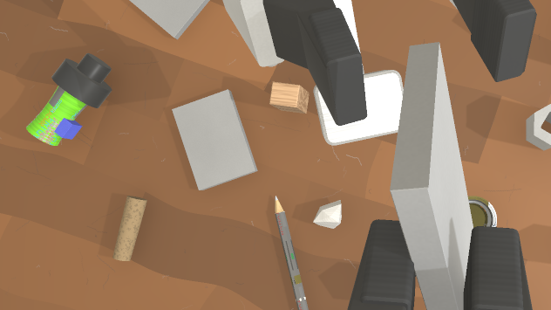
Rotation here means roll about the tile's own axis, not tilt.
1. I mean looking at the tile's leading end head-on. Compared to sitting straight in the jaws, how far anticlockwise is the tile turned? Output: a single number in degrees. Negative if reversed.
-12.0
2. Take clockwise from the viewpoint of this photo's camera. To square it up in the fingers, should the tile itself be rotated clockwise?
yes
